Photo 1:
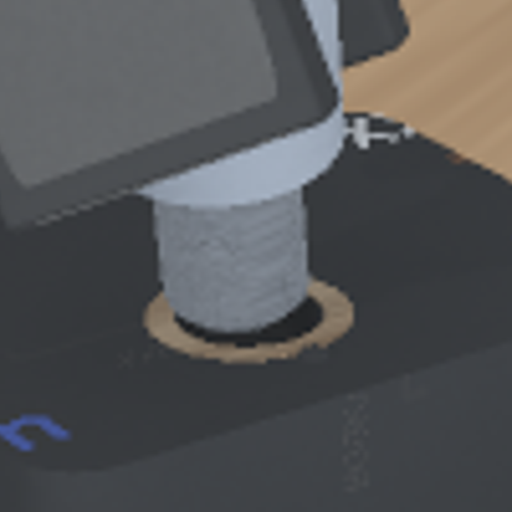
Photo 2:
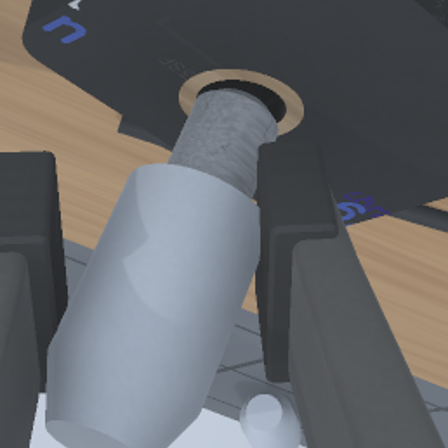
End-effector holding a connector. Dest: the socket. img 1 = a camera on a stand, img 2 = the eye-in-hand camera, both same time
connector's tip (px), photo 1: [238, 302]
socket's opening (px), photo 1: [249, 315]
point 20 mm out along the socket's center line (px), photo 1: [240, 44]
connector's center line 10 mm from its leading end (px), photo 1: [226, 184]
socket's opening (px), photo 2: [241, 105]
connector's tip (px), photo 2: [240, 107]
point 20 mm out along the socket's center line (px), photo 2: [216, 259]
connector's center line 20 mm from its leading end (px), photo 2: [178, 254]
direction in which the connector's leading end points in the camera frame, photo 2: [0.35, -0.78, 0.52]
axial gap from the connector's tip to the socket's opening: 0.9 mm
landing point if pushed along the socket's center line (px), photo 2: [241, 101]
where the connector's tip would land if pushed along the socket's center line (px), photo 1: [238, 314]
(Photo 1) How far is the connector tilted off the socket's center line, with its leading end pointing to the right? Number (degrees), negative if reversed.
2.8
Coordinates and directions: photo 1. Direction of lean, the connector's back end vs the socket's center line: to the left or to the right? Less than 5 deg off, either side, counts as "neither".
neither
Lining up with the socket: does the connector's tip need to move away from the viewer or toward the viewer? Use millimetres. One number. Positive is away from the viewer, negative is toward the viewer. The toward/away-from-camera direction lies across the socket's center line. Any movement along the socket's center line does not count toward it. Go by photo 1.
-0.2
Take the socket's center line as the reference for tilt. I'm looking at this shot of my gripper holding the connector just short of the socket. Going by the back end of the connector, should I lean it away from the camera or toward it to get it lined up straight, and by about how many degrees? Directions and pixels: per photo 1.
Away from the camera, 11.8°
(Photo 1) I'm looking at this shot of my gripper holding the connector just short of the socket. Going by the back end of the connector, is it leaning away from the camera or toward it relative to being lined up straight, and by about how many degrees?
Toward the camera, 11.8°
